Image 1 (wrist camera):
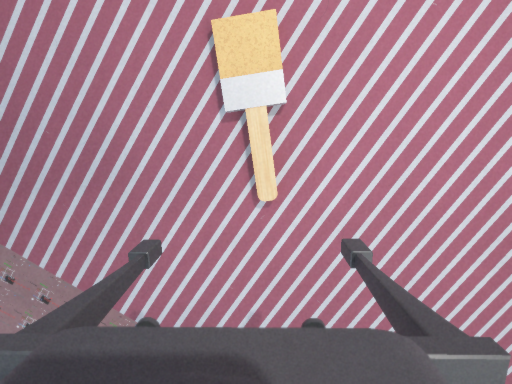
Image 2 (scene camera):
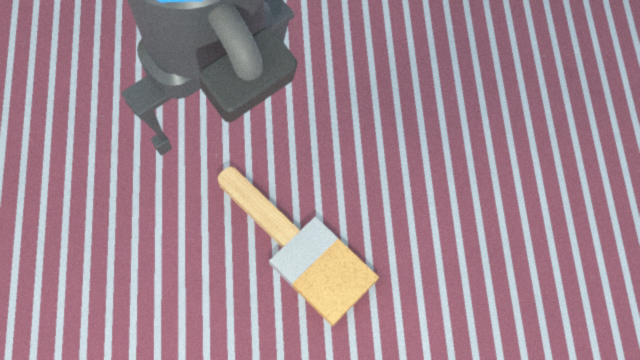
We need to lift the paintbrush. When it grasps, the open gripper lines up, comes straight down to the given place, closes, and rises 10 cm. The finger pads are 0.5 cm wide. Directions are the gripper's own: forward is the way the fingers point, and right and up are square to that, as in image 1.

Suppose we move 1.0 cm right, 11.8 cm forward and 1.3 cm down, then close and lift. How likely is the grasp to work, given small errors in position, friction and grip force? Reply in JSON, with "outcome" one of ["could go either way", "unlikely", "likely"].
{"outcome": "unlikely"}
